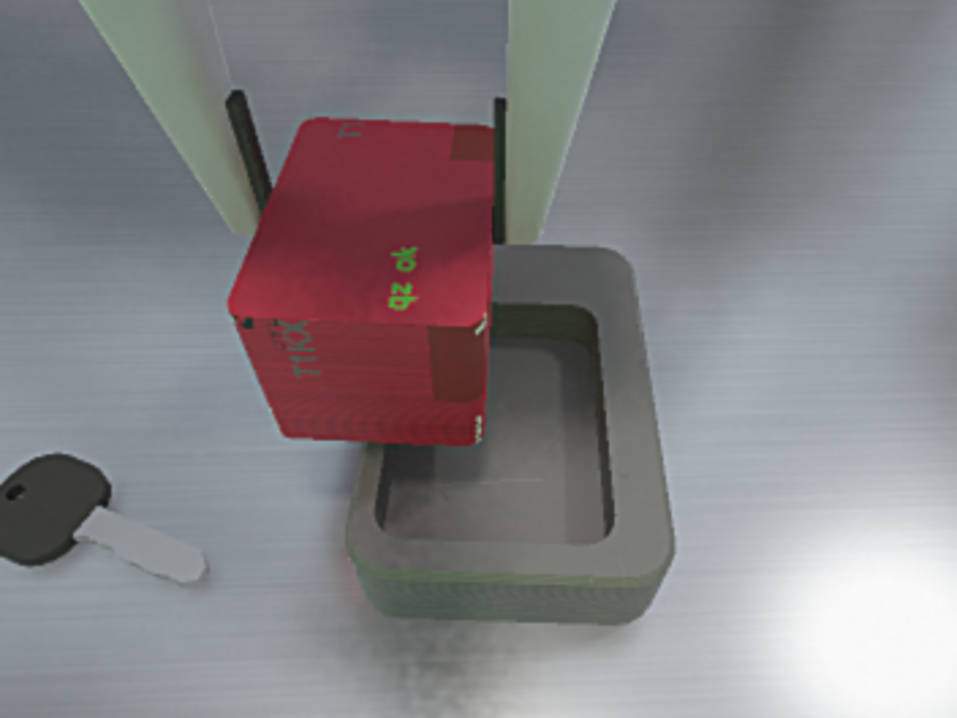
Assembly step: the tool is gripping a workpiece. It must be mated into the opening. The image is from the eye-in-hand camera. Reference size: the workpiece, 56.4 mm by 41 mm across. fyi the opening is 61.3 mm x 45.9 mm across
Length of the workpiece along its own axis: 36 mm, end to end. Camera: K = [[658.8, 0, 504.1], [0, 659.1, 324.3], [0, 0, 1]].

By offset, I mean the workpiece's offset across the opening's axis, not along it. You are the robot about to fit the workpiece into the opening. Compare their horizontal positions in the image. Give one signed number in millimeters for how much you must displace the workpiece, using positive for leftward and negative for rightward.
-20.8 mm
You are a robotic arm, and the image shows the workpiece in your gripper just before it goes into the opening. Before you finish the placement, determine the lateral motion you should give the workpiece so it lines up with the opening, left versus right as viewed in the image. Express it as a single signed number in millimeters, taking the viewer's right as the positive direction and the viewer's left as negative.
+20.8 mm
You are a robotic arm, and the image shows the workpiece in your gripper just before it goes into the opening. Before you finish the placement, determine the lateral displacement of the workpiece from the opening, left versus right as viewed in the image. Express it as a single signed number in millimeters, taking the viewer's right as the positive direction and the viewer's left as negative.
-20.8 mm
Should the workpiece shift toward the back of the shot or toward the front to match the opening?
Toward the front
